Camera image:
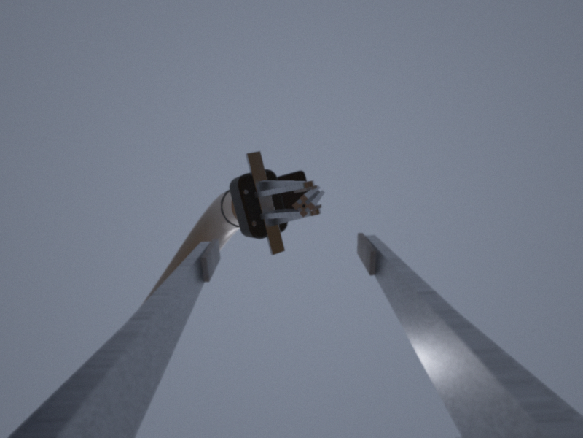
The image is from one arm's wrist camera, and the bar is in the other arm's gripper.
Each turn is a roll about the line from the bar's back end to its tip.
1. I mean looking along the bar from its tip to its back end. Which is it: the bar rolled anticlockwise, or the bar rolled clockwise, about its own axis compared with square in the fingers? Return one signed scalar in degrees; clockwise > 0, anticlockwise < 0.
-30
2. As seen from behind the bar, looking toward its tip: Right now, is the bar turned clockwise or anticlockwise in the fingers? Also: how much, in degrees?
30° clockwise
